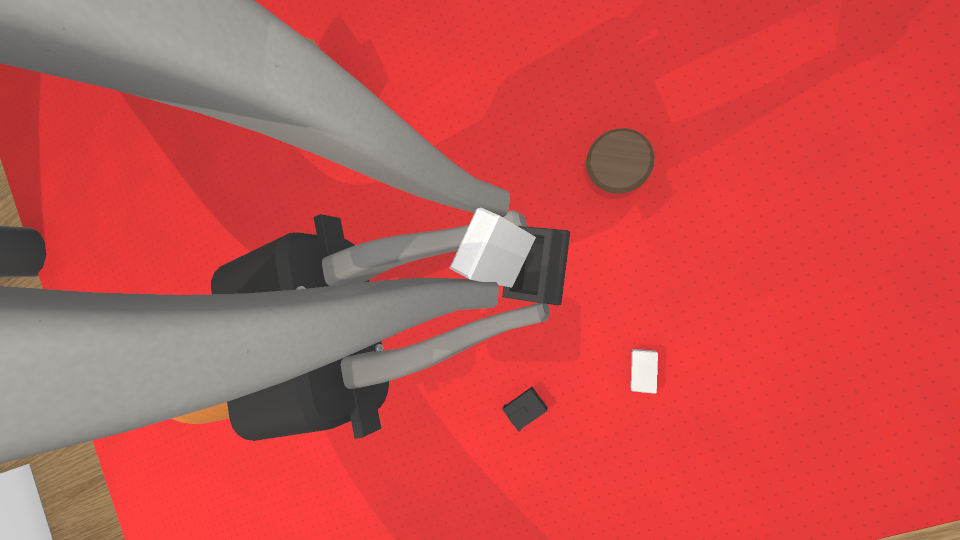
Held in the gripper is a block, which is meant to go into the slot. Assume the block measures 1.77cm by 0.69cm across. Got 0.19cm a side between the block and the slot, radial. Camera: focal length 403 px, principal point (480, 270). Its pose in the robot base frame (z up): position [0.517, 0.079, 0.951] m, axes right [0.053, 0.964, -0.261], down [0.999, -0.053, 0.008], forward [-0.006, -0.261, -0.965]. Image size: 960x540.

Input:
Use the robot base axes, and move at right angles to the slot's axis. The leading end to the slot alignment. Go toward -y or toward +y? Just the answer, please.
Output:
-y

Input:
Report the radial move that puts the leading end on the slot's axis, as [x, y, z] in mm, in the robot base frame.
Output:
[1.1, -1.4, -0.2]

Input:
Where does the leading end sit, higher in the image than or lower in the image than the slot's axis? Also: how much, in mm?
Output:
Higher, 1.3 mm

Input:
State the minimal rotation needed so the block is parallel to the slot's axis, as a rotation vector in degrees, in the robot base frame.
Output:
[-2, 5, 1]

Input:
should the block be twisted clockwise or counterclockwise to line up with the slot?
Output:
counterclockwise

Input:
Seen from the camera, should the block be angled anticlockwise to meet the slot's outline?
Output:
Yes

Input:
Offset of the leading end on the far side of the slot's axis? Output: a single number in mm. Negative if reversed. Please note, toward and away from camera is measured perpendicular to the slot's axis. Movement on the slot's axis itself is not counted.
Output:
-1.1

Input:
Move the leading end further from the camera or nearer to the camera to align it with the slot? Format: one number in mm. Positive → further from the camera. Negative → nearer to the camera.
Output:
1.1

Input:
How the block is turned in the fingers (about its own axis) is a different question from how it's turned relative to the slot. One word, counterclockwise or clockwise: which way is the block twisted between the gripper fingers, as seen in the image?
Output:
clockwise

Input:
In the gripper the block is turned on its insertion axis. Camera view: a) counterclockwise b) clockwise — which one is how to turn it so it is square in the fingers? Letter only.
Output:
a

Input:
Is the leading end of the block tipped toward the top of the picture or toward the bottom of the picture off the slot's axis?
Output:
Down

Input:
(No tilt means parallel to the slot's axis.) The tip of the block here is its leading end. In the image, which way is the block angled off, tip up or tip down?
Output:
Tip down

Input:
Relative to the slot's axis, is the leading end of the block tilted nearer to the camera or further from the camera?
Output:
Nearer

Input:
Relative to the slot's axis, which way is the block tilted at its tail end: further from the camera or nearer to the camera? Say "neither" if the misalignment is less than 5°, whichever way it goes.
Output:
neither

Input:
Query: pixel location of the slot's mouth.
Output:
(526, 263)

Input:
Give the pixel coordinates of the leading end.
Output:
(515, 258)

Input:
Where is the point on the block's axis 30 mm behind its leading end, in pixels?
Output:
(474, 242)

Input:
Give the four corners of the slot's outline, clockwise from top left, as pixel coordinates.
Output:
(516, 232), (544, 235), (537, 295), (509, 291)

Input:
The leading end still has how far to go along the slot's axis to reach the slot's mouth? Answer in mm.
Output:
16.6 mm

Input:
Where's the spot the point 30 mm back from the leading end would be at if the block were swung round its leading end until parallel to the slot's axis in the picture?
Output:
(478, 253)

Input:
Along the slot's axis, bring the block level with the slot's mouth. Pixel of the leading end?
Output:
(530, 260)
